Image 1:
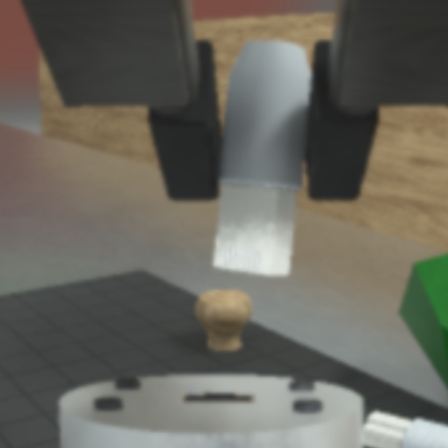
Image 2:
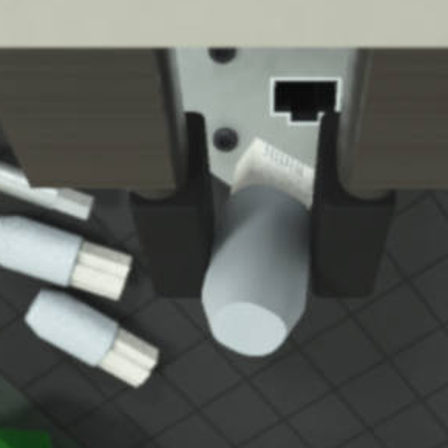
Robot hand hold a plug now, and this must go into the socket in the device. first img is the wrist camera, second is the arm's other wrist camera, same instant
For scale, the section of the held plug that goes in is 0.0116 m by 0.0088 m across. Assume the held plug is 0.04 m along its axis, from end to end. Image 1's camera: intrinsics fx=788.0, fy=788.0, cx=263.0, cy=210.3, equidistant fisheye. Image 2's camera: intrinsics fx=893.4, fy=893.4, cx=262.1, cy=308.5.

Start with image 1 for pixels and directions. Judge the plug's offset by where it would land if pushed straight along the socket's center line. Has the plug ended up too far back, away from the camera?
No
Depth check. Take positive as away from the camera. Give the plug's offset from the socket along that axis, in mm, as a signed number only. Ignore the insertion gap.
-1.0
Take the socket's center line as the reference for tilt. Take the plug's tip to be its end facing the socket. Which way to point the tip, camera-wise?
Toward the camera.
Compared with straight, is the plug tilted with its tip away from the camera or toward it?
It's tilted with its tip away from the camera.
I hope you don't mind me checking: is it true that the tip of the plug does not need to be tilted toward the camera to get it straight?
No
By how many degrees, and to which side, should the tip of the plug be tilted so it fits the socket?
6° to the right
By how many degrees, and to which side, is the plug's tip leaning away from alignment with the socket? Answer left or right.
6 degrees, left
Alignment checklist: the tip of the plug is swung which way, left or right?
left
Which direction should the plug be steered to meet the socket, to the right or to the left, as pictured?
It should be steered to the left.
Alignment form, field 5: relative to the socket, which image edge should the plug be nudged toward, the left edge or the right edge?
Left edge
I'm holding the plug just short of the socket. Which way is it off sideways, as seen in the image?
Right.
